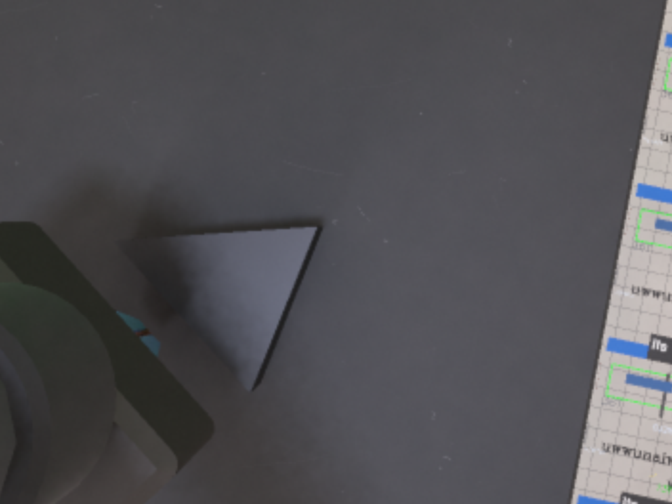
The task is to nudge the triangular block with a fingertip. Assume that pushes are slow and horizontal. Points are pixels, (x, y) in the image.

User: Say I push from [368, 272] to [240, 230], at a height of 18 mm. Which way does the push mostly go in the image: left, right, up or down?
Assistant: left

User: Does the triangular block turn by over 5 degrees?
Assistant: Yes
